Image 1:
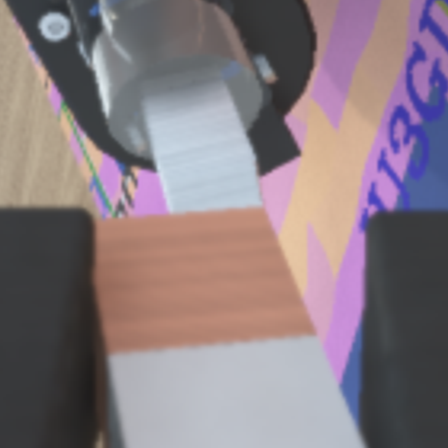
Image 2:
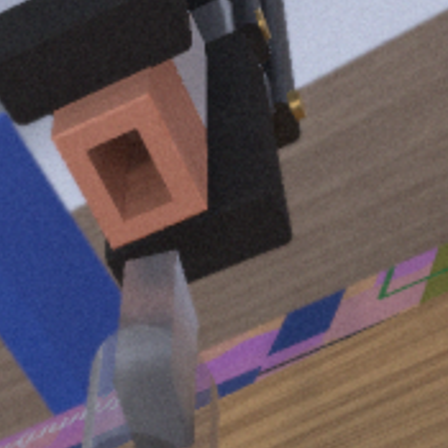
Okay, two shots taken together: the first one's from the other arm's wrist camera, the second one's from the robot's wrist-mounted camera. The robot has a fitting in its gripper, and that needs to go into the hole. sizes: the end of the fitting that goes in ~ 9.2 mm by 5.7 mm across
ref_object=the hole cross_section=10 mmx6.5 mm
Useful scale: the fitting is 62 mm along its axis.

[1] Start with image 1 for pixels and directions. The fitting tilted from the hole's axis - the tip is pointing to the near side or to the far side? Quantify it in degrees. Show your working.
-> Tip at x=215, y=196
30 mm back along its center line: x=172, y=69
If it were straight, that would be at x=172, y=75
The difference has a component of 5.2 px to the near side
At about 7.84 px/mm, that's 5.2 / 7.84 = 0.7 mm
Its tail end leans asin(0.7 / 30) = 1° that way, so its tip points to the far side
So: 1° to the far side
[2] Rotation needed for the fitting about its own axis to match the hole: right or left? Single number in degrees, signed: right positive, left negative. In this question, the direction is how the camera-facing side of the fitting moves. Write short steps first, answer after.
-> Across its tip, its midline runs from x=172, y=207 to x=258, y=186
Matched to the hole, that would run from x=171, y=200 to x=259, y=193
So it's rolled about 10° left
So: 10
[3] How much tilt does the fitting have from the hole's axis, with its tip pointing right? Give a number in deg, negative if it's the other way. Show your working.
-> Tip at x=215, y=196
30 mm back along its center line: x=172, y=69
If it were straight, that would be at x=172, y=75
The difference has a component of 1.8 px right
At about 8.63 px/mm, that's 1.8 / 8.63 = 0.2 mm
Its tail end leans asin(0.2 / 30) = 0° that way
So: 0
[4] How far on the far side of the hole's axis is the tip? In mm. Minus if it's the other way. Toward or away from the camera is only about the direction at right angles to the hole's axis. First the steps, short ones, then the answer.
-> Image 1: tip at x=215, y=196, hole at x=174, y=273
Image 2: tip at x=162, y=289, hole at x=130, y=175
Let g be the gap along the axis, d the offset away from image 1's camera, and s the offset to the right in image 1
s ≈ 5.9 mm
In image 1 it looks 5.9 mm out along the axis: 0.52 g - 0.85 d + 0.03 s = 5.9
In image 2 it looks 4.3 mm across the axis (right is positive): 0.97 d + 0.24 s = 4.3
Solving: g = 15.9 mm, d = 3.0 mm
So: 3.0
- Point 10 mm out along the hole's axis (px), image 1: x=158, y=218
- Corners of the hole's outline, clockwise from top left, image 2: x=85, y=150, x=136, y=127, x=174, y=200, x=124, y=221
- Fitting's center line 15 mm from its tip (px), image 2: x=157, y=369
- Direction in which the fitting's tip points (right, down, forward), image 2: [0.06, -0.68, 0.73]
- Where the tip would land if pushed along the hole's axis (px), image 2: x=164, y=217
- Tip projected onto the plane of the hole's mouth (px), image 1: x=245, y=280
